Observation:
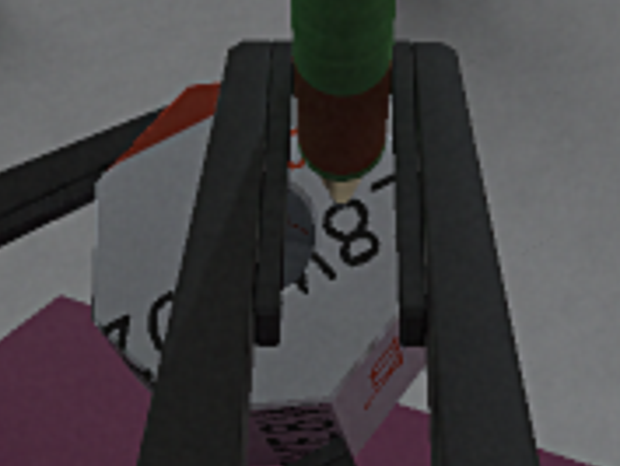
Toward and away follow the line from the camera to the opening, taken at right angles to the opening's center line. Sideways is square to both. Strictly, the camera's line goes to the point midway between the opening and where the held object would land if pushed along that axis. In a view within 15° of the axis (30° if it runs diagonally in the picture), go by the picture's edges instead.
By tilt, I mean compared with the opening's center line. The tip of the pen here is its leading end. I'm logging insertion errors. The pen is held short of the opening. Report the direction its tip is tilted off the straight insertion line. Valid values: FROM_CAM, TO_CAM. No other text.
FROM_CAM
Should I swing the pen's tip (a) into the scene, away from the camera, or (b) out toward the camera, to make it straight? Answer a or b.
b
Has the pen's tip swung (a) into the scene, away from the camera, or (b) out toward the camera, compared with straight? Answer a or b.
a
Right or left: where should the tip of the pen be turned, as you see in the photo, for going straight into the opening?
right
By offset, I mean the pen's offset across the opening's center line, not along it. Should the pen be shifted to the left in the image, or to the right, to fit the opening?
It should be shifted to the left.
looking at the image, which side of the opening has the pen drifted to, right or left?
right
